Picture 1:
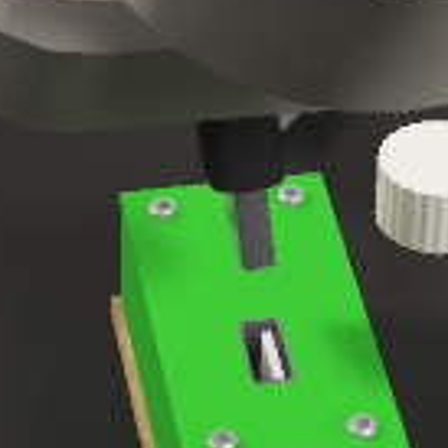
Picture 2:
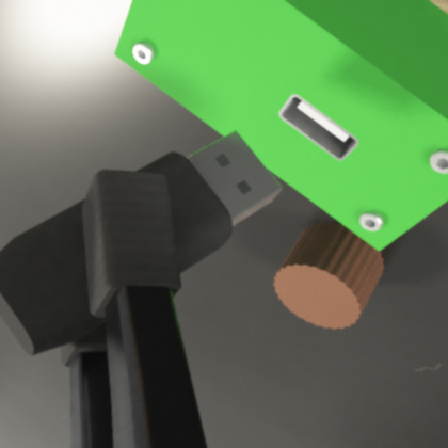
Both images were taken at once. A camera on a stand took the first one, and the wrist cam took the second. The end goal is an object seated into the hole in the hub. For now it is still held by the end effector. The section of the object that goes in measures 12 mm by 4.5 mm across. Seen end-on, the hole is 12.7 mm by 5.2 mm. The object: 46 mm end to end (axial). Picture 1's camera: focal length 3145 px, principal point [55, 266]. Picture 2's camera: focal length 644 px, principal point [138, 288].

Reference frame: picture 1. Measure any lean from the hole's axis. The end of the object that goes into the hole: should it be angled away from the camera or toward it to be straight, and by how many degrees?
Away from the camera, 18°
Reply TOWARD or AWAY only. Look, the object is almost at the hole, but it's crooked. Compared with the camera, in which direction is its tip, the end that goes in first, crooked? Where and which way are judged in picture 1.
TOWARD
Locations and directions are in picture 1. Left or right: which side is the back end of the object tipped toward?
Left
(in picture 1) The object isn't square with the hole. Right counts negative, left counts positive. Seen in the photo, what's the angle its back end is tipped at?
7°
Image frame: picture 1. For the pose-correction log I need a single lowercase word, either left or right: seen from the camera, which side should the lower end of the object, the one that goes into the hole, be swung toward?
left
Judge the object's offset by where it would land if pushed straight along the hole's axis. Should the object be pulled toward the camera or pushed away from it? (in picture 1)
pulled
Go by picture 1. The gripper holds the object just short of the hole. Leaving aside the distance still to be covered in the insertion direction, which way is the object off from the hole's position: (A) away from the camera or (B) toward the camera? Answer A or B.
A
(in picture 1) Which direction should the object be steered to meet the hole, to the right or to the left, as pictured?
It should be steered to the right.
